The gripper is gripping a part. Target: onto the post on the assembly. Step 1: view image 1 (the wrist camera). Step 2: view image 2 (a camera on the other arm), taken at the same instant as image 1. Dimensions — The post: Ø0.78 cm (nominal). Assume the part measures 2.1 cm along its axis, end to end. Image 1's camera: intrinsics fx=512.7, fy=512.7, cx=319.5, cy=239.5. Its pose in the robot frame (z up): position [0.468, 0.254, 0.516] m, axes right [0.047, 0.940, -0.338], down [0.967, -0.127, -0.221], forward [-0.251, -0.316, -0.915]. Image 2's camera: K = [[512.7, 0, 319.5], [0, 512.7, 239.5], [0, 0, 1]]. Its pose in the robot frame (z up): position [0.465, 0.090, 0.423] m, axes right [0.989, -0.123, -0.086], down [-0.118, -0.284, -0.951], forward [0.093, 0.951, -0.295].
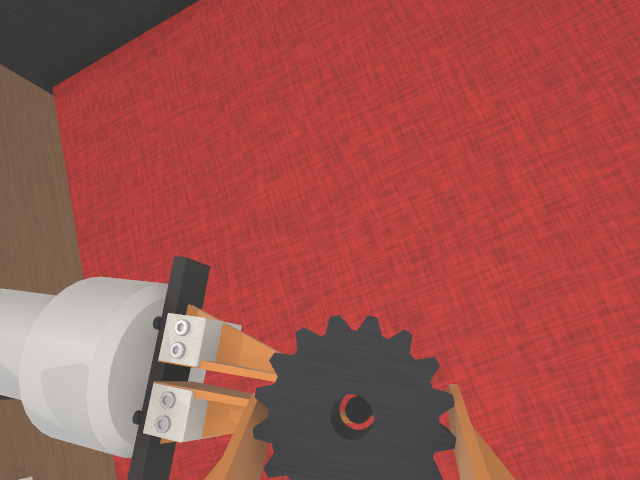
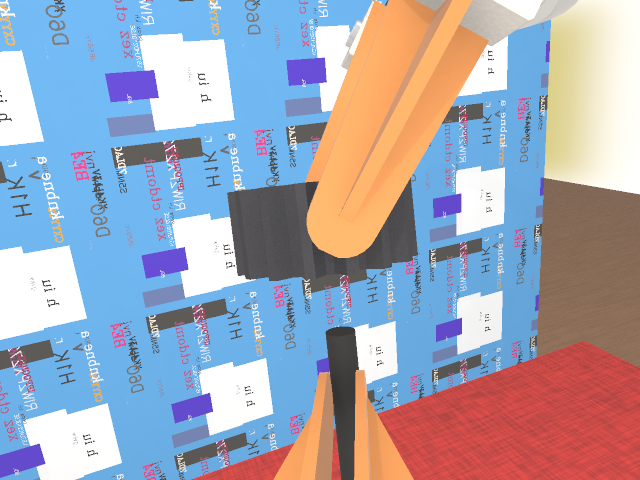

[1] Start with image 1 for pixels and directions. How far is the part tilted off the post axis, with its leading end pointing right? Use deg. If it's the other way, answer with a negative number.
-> -3
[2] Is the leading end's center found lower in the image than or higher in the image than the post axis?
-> higher
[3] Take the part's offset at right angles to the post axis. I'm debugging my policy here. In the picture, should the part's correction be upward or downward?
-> Downward
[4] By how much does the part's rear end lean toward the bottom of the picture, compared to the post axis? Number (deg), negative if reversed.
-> 0
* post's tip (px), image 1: (357, 410)
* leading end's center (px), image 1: (357, 410)
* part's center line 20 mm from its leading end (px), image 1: (352, 416)
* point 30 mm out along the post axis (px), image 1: (343, 419)
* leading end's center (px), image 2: (327, 262)
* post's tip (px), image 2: (340, 331)
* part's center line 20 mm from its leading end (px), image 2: (318, 185)
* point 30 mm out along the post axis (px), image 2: (328, 217)
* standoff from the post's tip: 18 mm
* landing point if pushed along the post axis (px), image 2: (334, 329)
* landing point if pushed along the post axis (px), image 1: (365, 405)
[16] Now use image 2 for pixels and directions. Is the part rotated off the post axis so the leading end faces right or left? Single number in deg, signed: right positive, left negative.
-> 0
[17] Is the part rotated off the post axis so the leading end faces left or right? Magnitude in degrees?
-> 0°
